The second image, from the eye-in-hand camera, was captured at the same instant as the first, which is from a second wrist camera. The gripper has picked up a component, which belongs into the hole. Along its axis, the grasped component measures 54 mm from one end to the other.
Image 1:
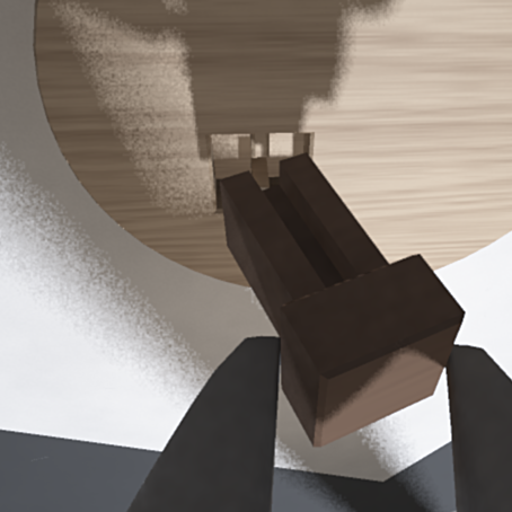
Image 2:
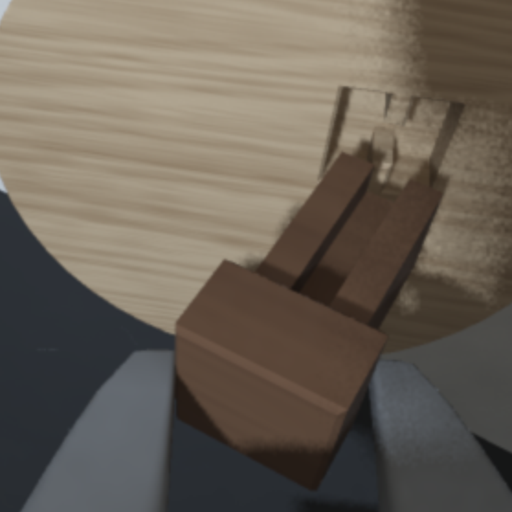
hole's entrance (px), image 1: (261, 175)
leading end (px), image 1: (265, 200)
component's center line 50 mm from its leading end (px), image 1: (377, 372)
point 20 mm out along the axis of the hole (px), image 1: (266, 236)
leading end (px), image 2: (379, 211)
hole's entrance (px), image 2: (388, 146)
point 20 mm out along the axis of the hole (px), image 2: (385, 218)
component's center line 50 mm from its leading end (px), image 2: (258, 400)
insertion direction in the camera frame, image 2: [0.16, -0.82, 0.55]
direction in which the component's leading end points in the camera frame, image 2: [0.51, -0.71, 0.49]
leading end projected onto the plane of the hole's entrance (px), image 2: (381, 164)
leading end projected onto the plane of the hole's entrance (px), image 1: (261, 160)
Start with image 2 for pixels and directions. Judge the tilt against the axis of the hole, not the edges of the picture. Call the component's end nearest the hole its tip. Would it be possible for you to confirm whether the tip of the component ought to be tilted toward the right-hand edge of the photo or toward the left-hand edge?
It ought to be tilted toward the left-hand edge.
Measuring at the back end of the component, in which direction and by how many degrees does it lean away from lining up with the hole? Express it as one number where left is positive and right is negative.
+20.8°
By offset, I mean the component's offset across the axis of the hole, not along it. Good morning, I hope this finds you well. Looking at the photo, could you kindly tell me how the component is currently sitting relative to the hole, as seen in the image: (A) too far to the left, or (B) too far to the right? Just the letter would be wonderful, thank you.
A
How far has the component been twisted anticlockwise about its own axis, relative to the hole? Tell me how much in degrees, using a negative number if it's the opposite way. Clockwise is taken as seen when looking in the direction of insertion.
0.9
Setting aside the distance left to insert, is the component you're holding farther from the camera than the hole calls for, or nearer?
Farther
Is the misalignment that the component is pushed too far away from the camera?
Yes
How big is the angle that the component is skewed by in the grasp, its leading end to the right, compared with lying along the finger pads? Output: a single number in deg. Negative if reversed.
28.7
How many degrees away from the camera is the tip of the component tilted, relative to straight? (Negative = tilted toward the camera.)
4.2°
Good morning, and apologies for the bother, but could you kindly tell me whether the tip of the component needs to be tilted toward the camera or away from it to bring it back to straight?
Toward
